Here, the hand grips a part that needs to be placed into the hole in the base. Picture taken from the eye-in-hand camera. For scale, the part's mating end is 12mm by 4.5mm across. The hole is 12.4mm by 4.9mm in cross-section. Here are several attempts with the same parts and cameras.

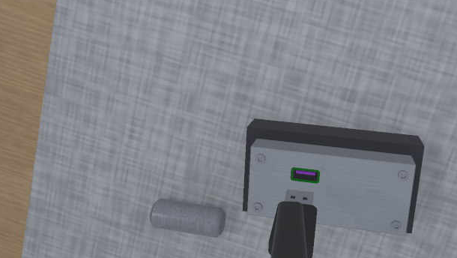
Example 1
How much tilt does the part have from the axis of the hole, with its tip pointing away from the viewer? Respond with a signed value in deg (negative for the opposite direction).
-9.9

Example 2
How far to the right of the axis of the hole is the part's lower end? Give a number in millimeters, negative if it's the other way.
0.1

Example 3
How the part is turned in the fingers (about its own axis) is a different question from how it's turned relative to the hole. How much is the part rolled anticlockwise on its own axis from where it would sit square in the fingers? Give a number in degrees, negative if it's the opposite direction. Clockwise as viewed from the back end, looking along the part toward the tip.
0.0

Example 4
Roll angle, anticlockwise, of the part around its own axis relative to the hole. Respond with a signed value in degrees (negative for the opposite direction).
0.0

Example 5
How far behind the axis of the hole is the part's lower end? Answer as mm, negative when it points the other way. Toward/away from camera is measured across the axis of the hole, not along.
-0.1
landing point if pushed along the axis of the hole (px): (305, 175)

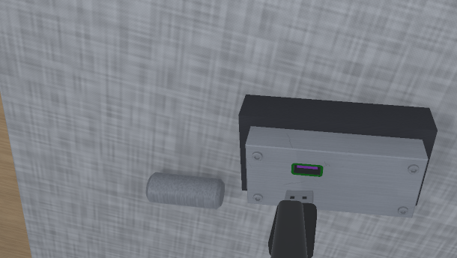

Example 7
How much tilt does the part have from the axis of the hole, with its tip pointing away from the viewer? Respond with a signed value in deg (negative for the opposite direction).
10.3

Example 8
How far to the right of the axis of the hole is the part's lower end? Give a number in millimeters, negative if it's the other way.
-2.2

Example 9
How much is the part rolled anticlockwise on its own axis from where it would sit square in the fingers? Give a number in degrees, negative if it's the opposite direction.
6.7

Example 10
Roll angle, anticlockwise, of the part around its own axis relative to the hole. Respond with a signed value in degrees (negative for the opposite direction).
6.7

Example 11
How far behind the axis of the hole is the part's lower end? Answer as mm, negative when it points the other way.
4.7
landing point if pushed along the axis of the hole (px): (301, 177)

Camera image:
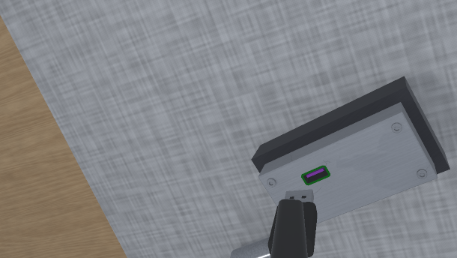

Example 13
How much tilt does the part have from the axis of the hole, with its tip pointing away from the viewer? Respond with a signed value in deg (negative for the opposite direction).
-1.1

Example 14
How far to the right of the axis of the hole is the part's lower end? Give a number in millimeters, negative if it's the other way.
-4.3

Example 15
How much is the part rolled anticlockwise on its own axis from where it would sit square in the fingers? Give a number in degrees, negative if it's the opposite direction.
12.7

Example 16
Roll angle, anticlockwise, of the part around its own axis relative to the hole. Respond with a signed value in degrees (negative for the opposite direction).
-21.5

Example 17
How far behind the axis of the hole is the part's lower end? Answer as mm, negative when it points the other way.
-3.6
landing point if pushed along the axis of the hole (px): (309, 166)

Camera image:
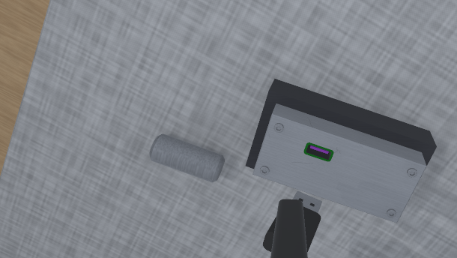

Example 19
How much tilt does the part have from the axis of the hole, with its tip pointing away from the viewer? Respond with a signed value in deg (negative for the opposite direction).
2.8

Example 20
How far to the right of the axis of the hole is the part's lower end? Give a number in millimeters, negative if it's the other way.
-1.9

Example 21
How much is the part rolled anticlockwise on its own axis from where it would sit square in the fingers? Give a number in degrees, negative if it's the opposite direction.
-12.5

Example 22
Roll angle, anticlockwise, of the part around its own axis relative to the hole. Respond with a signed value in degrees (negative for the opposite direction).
1.7

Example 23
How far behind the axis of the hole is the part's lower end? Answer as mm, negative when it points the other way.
7.3
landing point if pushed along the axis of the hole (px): (313, 164)

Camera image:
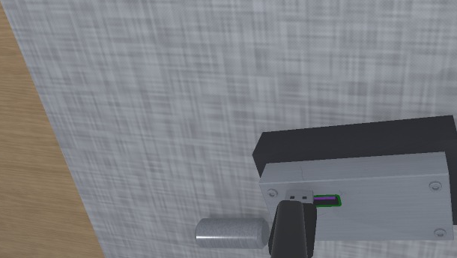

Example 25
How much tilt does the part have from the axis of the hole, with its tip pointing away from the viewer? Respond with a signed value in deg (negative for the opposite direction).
9.5

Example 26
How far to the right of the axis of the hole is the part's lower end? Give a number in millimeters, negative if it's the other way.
-11.3

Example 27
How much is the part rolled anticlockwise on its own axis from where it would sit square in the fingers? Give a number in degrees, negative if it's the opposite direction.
6.5

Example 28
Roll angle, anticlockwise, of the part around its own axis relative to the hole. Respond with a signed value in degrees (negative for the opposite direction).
-9.0

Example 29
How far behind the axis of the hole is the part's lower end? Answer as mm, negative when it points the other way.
-1.1
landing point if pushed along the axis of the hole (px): (300, 192)

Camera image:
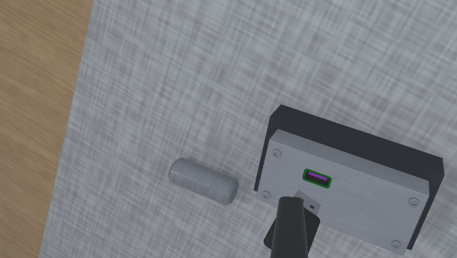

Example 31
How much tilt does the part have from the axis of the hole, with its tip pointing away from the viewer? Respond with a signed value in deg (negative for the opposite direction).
2.5

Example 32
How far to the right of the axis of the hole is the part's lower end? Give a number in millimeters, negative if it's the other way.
0.3

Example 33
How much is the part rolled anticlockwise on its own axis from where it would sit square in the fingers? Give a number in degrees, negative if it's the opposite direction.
-25.8

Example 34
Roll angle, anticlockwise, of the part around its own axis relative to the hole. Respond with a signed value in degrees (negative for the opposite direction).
-16.0

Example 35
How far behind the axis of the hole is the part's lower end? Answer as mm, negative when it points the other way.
-3.2
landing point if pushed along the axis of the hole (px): (319, 173)

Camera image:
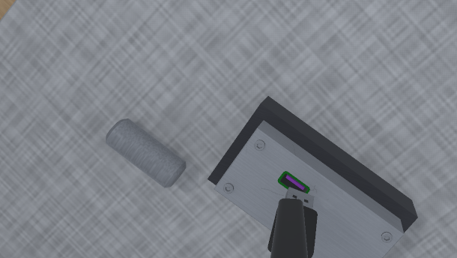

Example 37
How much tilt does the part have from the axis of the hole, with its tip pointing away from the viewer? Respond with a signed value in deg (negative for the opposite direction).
-9.2

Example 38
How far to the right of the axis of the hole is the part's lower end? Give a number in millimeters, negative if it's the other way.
4.0

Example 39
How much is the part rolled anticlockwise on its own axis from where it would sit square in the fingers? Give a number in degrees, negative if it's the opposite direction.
-17.3

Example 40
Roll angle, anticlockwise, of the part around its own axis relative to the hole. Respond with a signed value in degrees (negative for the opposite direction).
13.6

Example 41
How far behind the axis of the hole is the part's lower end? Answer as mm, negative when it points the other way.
2.2
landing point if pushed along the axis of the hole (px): (300, 192)

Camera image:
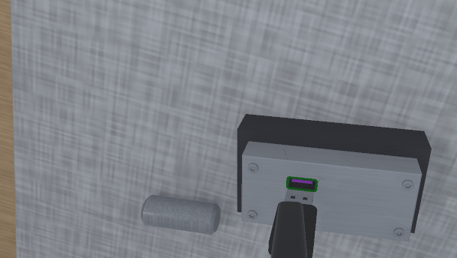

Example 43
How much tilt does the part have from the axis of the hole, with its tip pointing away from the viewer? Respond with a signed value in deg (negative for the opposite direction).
0.0

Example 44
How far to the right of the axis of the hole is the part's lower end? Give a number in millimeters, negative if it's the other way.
0.0

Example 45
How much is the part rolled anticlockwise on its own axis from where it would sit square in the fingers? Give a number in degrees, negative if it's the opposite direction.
0.0

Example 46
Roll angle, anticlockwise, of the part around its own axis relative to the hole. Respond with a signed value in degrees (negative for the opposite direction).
0.0

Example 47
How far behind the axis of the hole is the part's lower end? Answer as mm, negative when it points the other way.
0.0
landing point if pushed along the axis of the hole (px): (301, 184)
